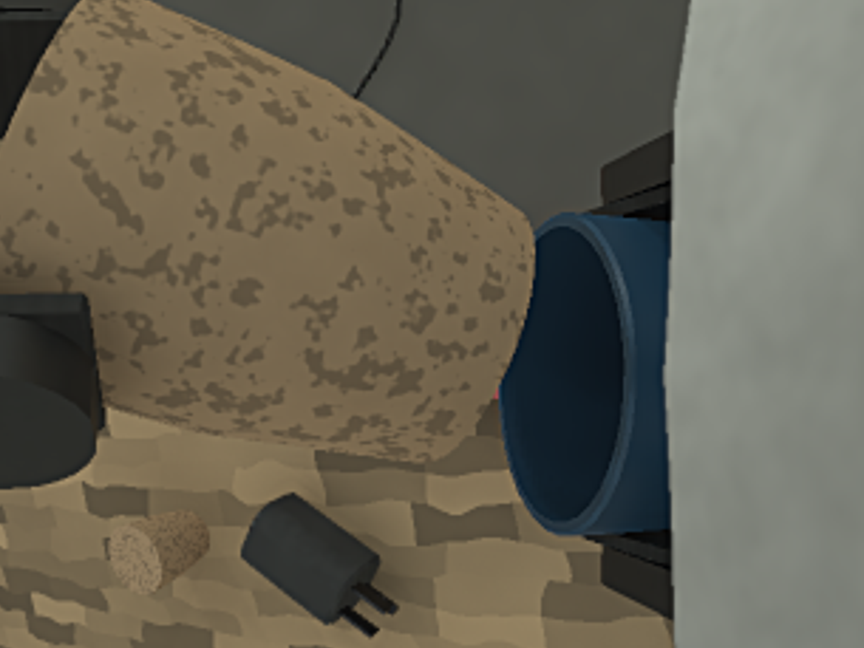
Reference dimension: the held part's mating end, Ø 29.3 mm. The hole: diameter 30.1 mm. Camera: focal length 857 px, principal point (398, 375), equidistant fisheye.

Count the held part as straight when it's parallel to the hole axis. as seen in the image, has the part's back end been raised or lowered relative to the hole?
it's been raised.

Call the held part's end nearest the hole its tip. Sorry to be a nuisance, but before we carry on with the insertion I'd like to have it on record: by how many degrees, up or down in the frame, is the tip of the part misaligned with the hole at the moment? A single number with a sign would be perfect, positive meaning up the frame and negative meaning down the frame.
-19°

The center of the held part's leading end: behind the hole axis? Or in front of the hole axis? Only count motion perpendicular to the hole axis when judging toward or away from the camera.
In front

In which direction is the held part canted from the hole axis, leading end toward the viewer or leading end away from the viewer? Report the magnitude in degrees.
Away, 4°

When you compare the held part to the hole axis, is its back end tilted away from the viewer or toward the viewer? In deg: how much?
Toward, 4°
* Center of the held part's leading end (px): (461, 333)
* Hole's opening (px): (552, 374)
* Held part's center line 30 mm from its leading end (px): (117, 203)
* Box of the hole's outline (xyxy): [501, 226, 624, 521]
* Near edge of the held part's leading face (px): (520, 334)
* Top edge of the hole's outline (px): (554, 227)
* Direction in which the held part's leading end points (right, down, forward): [0.90, 0.32, 0.30]
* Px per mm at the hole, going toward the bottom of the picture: 9.8
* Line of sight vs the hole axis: 66°
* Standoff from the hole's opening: 14 mm
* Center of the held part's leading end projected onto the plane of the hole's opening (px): (605, 337)
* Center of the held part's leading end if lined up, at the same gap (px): (424, 373)
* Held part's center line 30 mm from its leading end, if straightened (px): (95, 327)
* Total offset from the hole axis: 12 mm
